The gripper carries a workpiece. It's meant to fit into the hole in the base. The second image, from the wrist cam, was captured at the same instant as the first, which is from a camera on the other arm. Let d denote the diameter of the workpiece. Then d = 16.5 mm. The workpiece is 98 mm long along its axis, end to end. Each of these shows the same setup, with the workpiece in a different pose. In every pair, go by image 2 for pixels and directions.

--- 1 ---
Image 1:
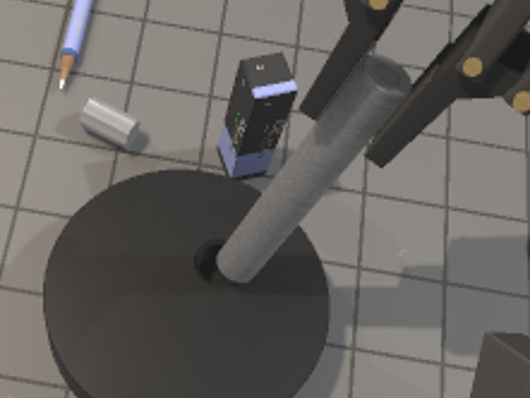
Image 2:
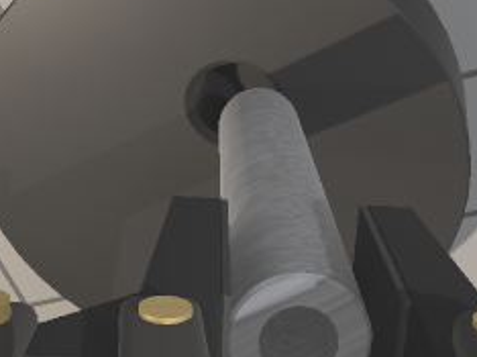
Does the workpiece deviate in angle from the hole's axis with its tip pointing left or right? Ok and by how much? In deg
Left, 5.3°
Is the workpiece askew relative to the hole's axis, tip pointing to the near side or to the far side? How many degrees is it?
Far side, 18.6°
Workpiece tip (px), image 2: [259, 127]
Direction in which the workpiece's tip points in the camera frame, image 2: [-0.04, -0.33, 0.94]
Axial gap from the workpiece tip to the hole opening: 6 mm

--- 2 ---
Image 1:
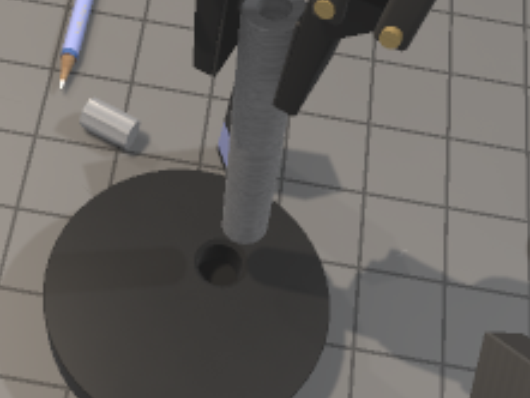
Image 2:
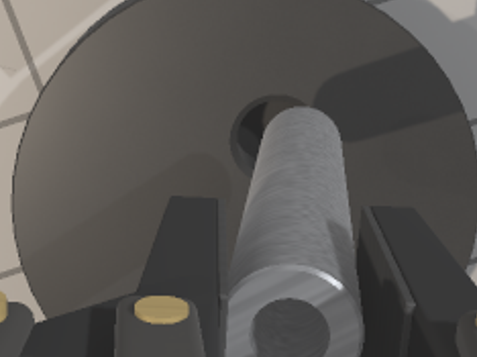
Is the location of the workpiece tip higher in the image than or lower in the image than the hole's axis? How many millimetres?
Higher, 5 mm
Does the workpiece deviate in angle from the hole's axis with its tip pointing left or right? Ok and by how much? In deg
Right, 7.7°
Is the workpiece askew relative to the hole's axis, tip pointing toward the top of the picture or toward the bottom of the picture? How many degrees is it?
Down, 1.8°
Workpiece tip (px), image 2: [301, 146]
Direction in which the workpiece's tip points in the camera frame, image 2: [0.06, -0.29, 0.96]
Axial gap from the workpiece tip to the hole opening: 26 mm

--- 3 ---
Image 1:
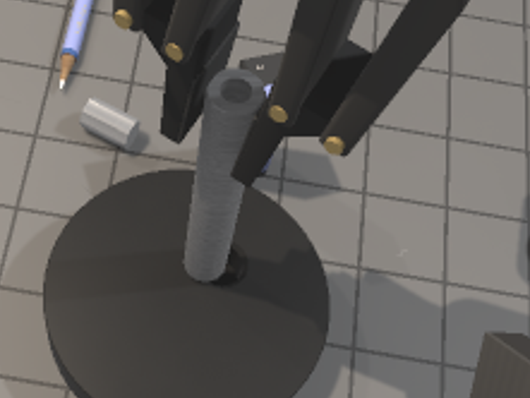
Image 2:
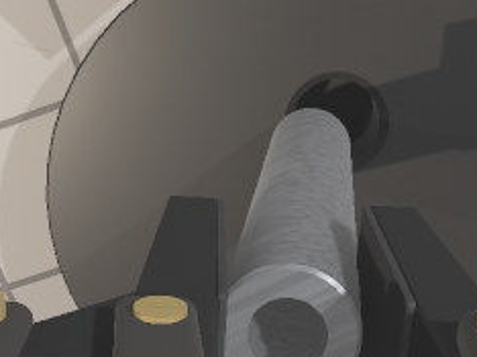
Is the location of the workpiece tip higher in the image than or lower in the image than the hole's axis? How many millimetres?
Lower, 4 mm
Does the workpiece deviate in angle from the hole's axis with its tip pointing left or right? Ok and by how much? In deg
Right, 4.0°
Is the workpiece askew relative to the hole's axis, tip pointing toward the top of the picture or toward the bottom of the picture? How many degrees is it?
Down, 1.7°
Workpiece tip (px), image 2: [310, 147]
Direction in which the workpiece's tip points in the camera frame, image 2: [0.08, -0.28, 0.96]
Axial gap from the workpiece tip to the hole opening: 2 mm
